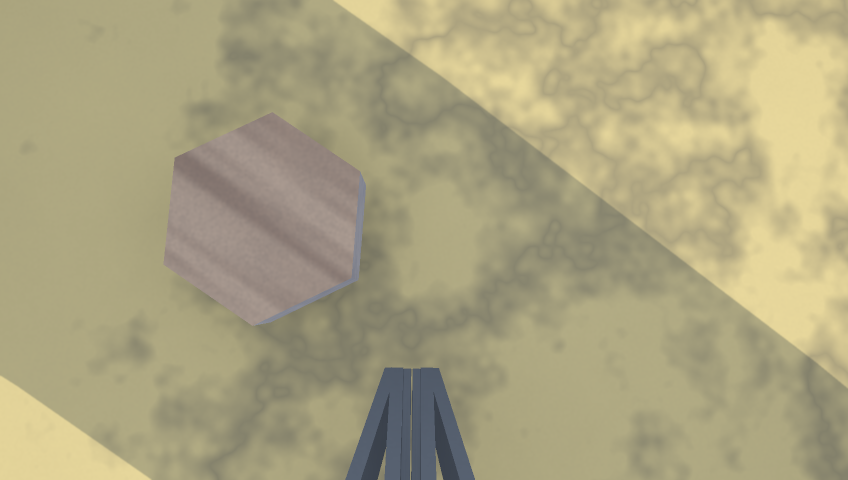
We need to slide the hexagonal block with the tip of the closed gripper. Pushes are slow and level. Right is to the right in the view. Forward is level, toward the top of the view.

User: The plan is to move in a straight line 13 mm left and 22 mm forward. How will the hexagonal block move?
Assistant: It slides, and turns counterclockwise by about 10° (seen from above).

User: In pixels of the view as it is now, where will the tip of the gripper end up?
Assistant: (338, 258)

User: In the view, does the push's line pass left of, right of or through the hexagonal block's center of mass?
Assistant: Right of it
